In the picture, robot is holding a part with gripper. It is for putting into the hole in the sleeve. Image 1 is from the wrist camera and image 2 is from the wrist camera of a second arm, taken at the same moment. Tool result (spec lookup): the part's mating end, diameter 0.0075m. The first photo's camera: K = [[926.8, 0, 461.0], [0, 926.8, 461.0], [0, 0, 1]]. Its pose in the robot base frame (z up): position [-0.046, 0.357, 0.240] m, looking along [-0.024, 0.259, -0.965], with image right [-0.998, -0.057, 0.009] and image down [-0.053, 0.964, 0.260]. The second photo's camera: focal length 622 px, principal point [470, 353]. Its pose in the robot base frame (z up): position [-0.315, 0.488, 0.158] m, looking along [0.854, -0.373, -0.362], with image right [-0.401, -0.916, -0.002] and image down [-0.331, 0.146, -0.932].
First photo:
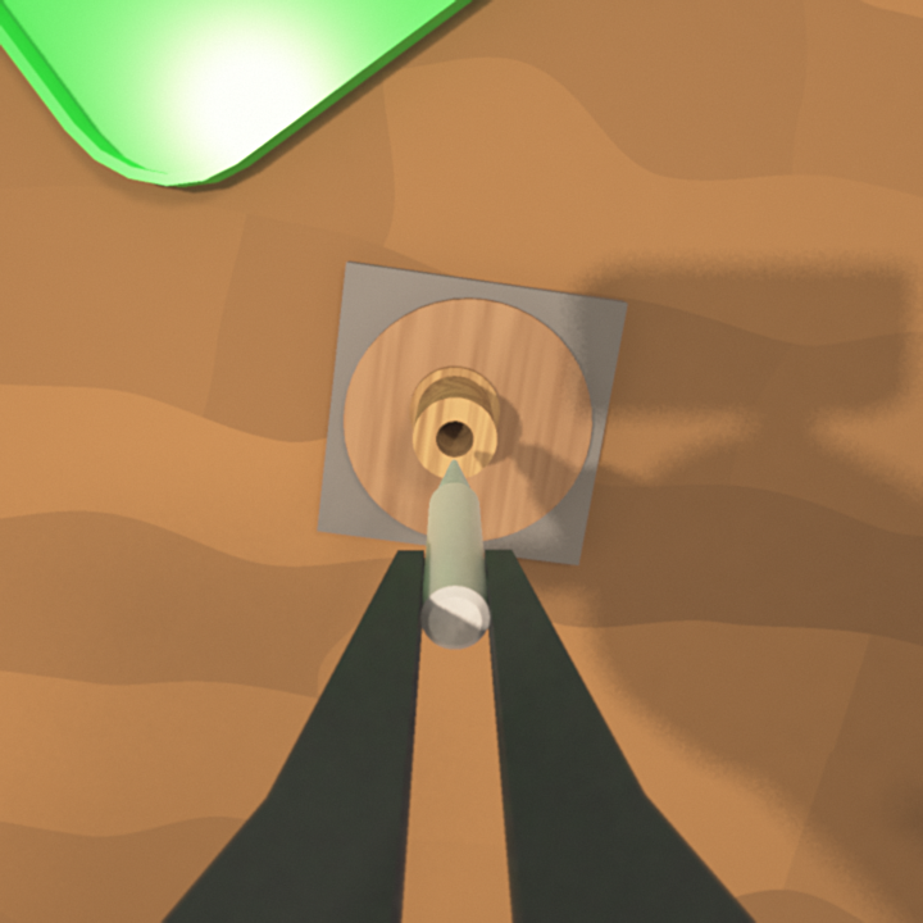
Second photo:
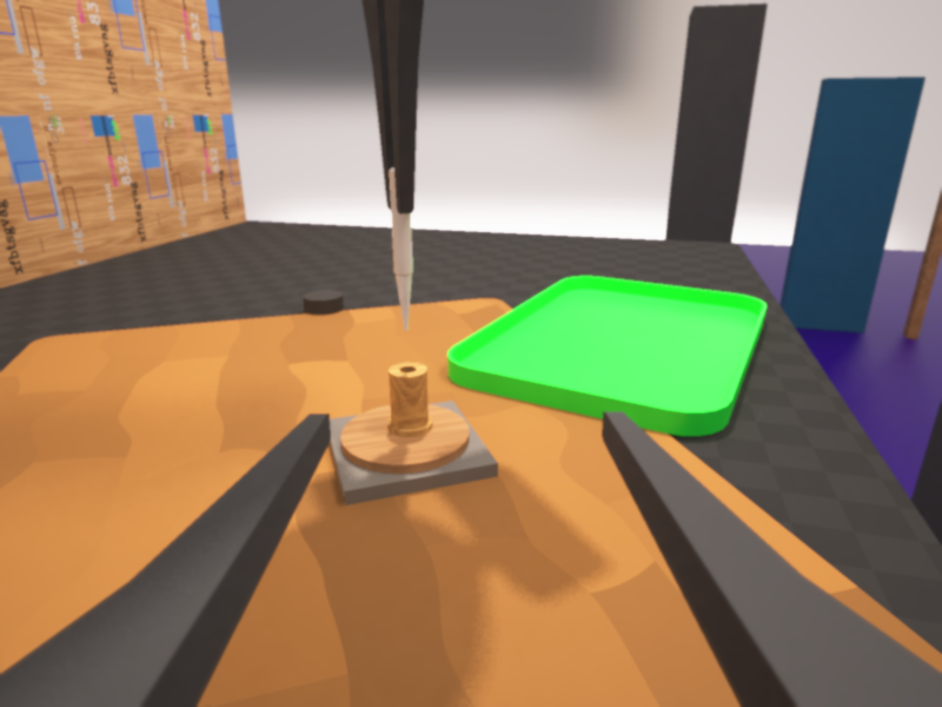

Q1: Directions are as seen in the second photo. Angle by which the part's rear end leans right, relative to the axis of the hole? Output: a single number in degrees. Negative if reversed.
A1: -0.1
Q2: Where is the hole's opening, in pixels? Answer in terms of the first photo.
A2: [454, 439]
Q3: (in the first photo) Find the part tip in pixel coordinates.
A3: [454, 463]
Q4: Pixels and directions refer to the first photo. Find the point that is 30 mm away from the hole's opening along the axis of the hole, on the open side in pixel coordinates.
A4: [455, 477]
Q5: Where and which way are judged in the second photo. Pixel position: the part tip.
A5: [406, 329]
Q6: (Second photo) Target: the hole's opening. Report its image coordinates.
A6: [407, 369]
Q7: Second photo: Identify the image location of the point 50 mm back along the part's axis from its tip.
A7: [401, 222]
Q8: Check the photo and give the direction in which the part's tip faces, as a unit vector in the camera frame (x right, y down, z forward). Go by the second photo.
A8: [0.00, 0.93, 0.36]
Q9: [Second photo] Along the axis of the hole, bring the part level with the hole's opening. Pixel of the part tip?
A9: [407, 369]
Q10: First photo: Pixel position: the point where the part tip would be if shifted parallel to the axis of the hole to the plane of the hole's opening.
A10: [454, 439]
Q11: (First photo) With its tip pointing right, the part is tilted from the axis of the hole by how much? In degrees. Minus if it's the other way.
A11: 0.0
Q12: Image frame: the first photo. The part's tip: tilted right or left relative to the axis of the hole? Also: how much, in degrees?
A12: 0.0°
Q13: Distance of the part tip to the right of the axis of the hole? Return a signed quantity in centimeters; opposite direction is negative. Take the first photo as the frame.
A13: -0.02
